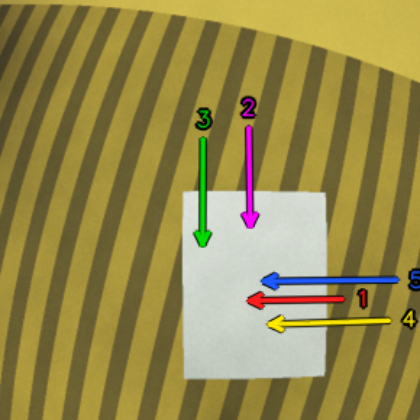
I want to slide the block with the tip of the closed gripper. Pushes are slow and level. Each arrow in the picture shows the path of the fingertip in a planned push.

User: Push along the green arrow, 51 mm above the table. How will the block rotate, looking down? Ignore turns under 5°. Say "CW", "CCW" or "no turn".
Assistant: CCW
